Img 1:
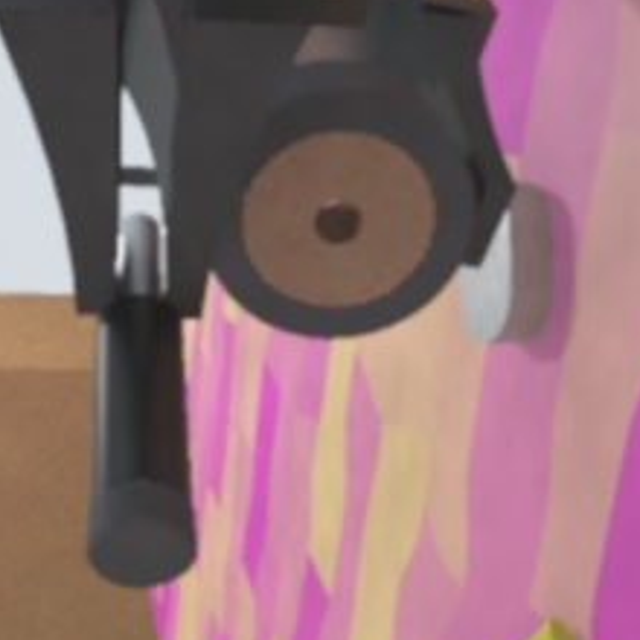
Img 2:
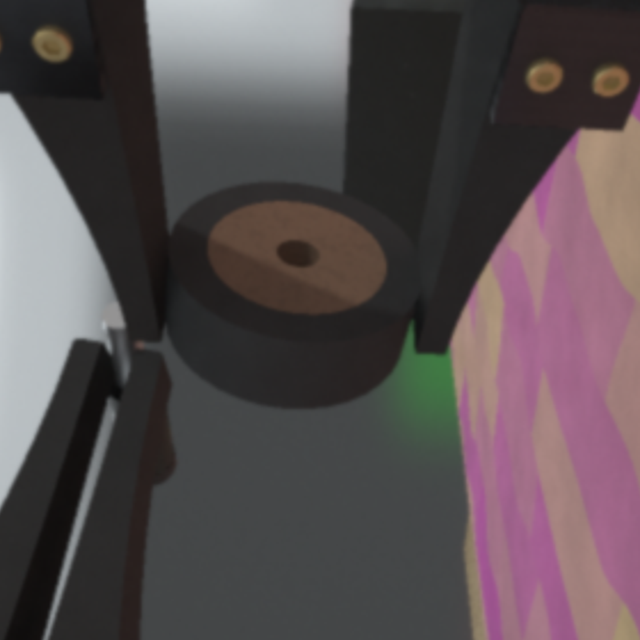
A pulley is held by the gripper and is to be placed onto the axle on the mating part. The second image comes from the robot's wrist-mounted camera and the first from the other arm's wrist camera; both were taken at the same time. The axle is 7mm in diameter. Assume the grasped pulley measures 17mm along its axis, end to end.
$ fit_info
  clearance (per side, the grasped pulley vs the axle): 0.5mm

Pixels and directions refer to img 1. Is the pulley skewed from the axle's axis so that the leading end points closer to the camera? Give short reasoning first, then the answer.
Leading end at [338, 222]
10 mm back along its center line: [331, 199]
If it were straight, that would be at [329, 190]
The difference has a component of 9.3 px farther from the camera
At about 4.61 px/mm, that's 9.3 / 4.61 = 2.0 mm
Its tail end leans asin(2.0 / 10) = 12° that way, so its leading end points closer to the camera
So: Yes
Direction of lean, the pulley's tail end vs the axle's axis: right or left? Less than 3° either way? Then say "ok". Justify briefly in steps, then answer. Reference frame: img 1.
Leading end at [338, 222]
10 mm back along its center line: [331, 199]
If it were straight, that would be at [329, 190]
The difference has a component of 1.6 px right
At about 5.65 px/mm, that's 1.6 / 5.65 = 0.3 mm
Its tail end leans asin(0.3 / 10) = 2° that way, so its leading end points left
So: ok
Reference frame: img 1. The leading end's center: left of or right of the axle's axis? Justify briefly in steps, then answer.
Leading end at [338, 222], axle at [138, 230]
Gap along the axis ≈ 4.8 mm
Pushed straight on, it lands at [342, 239]
Its miss has a component of 200.4 px right
Scale that way ≈ 6.08 px/mm
Offset = 200.4 / 6.08 = 33.0 mm
So: Right
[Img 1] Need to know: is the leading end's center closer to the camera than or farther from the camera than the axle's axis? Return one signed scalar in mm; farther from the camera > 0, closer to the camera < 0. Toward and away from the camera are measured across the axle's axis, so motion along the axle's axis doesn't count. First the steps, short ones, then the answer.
Img 1: leading end at [338, 222], axle at [138, 230]
Img 2: leading end at [286, 321], axle at [119, 314]
Let g be the gap along the axis, d the offset away from img 1's camera, and s the offset to the right in img 1
s ≈ 33.0 mm
In img 1 it looks 1.0 mm out along the axis: 0.59 g - 0.8 d + 0.13 s = 1.0
In img 2 it looks -8.0 mm out along the axis: 0.63 g + 0.62 d - 0.48 s = -8.0
Solving: g = 4.9 mm, d = 7.7 mm
So: 7.7
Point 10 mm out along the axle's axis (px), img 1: [138, 195]
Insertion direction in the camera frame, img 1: [0.05, 0.61, -0.79]
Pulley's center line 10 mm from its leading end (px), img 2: [293, 283]
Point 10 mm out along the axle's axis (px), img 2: [112, 282]
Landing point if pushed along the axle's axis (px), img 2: [285, 336]
